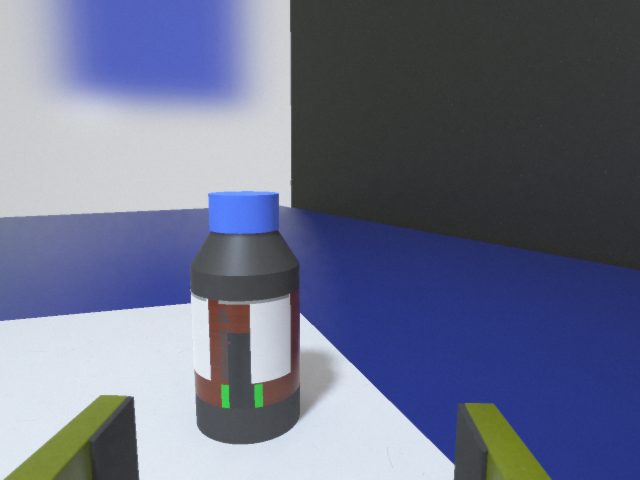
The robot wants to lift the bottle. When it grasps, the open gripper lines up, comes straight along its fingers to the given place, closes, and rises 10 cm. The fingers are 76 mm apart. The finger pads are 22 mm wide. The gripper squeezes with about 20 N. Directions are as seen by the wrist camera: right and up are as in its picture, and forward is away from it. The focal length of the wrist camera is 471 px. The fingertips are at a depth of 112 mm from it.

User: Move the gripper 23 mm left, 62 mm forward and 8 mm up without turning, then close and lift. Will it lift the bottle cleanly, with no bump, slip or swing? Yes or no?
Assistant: No

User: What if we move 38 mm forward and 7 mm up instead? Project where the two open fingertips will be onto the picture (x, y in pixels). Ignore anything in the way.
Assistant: (182, 366) and (420, 371)

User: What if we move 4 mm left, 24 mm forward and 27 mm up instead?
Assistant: (155, 312) and (417, 316)
